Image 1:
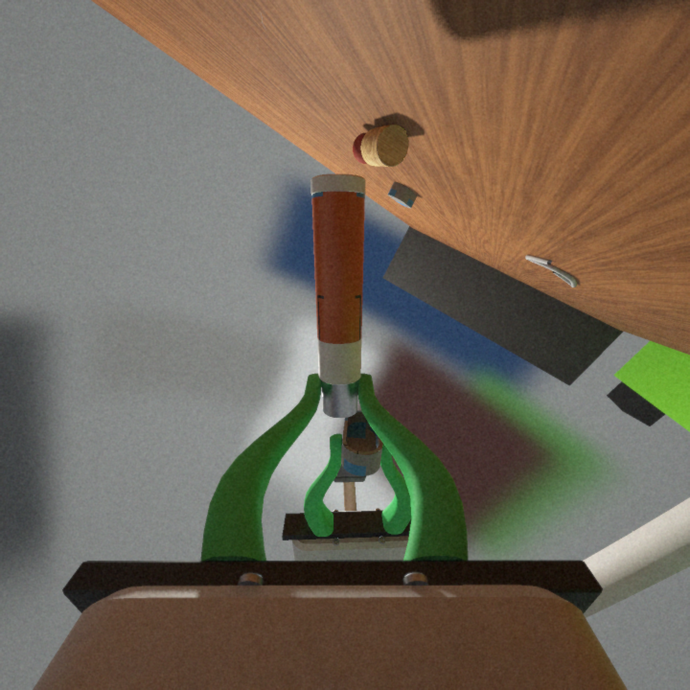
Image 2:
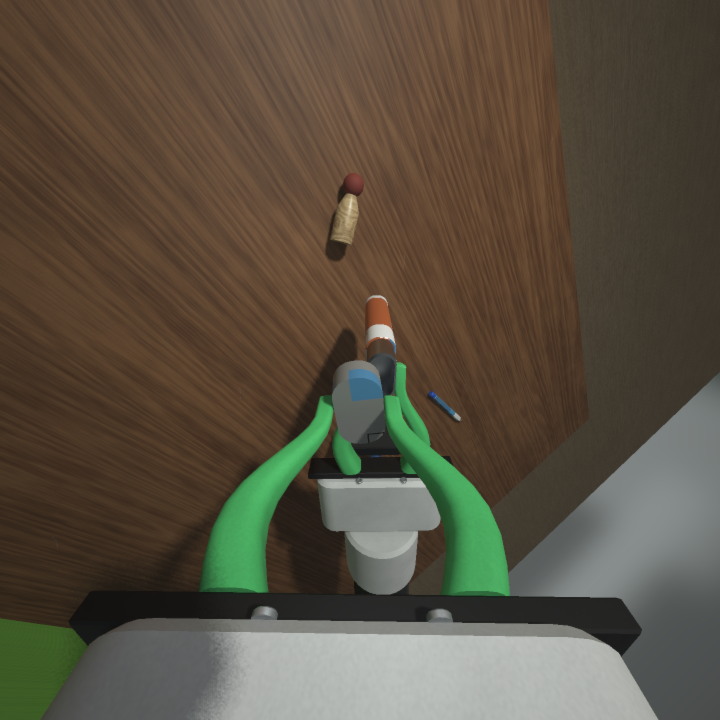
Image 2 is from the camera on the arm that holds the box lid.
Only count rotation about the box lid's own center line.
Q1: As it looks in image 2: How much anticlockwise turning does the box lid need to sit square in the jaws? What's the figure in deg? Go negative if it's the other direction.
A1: -5.9
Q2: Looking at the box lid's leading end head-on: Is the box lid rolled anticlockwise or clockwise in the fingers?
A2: clockwise
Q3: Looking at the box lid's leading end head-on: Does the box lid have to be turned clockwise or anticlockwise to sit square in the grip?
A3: anticlockwise
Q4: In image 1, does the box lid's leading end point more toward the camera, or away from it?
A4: toward
